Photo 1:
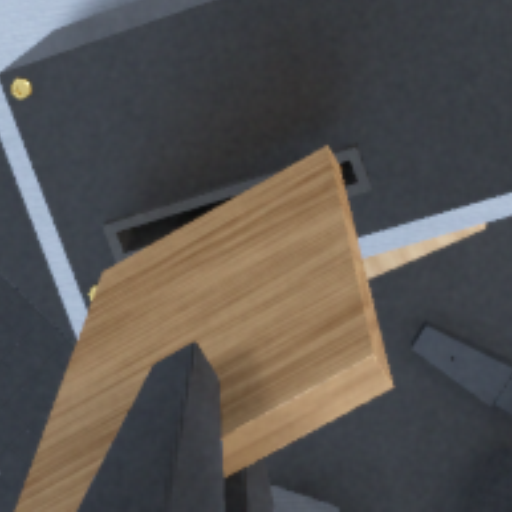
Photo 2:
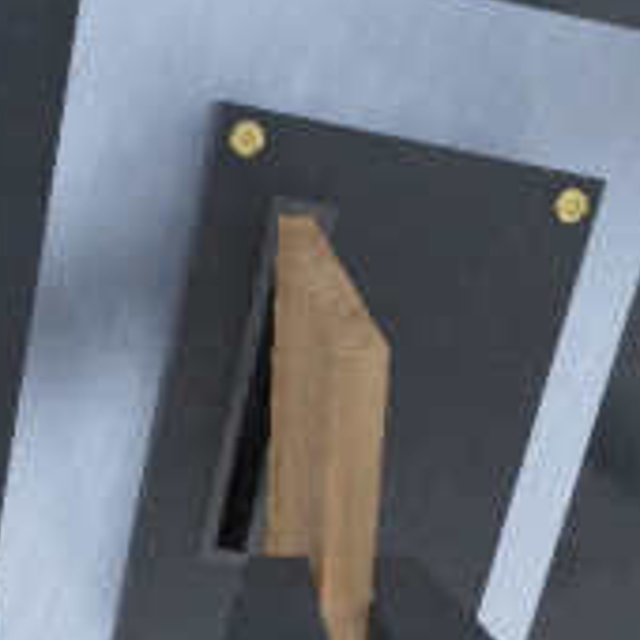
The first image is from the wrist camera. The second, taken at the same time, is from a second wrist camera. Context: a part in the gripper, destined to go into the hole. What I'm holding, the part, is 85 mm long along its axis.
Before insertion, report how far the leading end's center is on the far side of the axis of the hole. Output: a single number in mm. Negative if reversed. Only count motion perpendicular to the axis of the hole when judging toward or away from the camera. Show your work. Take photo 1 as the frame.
Photo 1: leading end at (219, 218), hole at (234, 208)
Photo 2: leading end at (287, 400), hole at (264, 391)
Let g be the gap along the axis, d the offset away from photo 1's camera, and s the offset to the right in photo 1
s ≈ -2.9 mm
In photo 1 it looks 3.1 mm out along the axis: 0.44 g + 0.9 d + 0.01 s = 3.1
In photo 2 it looks 2.8 mm out along the axis: 0.23 g - 0.87 d + 0.43 s = 2.8
Solving: g = 10.8 mm, d = -1.8 mm
So: -1.8
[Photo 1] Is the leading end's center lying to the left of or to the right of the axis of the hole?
left
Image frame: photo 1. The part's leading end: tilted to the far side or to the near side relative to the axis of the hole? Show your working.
If it were straight, the part would be seen about 27° from end-on
It's seen about 25° from end-on
Its rear end leans 27 - 25 = 2° to the near side, so its leading end points to the far side
So: far side
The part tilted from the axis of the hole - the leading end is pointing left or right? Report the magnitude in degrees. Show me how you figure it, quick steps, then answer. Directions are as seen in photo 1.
Leading end at (219, 218)
50 mm back along its center line: (207, 336)
If it were straight, that would be at (187, 343)
The difference has a component of 17.3 px right
At about 5.38 px/mm, that's 17.3 / 5.38 = 3.2 mm
Its rear end leans asin(3.2 / 50) = 4° that way, so its leading end points left
So: left, 4 degrees
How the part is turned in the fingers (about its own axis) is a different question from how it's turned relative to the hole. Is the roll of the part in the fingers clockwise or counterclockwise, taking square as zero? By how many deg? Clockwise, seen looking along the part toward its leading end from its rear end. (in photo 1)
clockwise, 1 degree
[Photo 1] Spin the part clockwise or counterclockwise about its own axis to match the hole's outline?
clockwise
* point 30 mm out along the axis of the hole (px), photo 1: (220, 269)
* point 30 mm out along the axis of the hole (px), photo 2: (277, 431)
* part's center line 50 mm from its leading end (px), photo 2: (314, 508)
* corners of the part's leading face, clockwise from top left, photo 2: (278, 216), (312, 216), (295, 563), (265, 563)
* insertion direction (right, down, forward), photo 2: [-0.01, -0.33, 0.94]
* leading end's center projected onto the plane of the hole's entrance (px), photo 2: (282, 387)
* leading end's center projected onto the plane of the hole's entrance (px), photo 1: (225, 199)
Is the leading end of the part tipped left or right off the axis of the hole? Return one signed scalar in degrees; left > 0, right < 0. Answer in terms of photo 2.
-1
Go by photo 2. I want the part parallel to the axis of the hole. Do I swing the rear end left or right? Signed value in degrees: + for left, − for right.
-1
